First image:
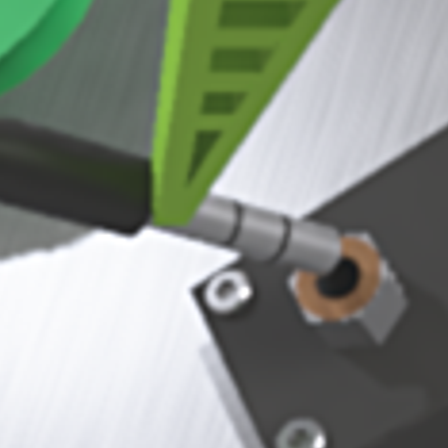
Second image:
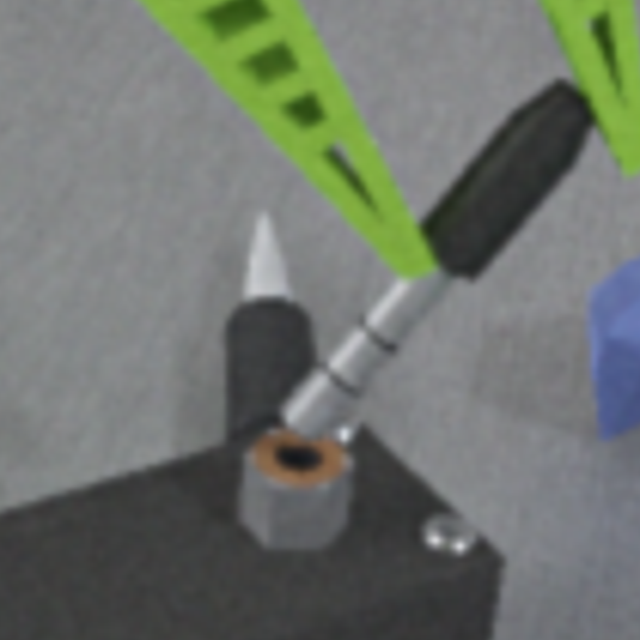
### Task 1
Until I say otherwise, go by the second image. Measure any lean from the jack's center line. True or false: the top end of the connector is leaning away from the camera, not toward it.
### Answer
True

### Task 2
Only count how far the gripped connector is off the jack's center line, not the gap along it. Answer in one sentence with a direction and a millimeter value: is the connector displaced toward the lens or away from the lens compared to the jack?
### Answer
It is displaced 1.1 mm toward the lens.

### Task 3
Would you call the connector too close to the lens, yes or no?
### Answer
Yes

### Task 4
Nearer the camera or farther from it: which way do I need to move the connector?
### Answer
Farther from it.

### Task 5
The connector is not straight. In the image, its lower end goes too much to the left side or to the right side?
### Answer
left

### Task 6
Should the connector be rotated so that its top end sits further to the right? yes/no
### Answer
no
